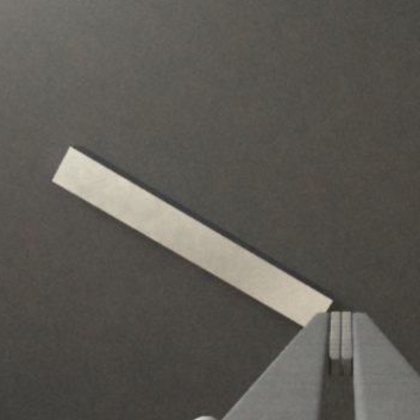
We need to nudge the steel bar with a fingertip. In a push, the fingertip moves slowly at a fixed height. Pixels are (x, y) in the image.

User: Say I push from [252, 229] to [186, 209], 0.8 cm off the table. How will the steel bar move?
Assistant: It slides along with almost no turn.
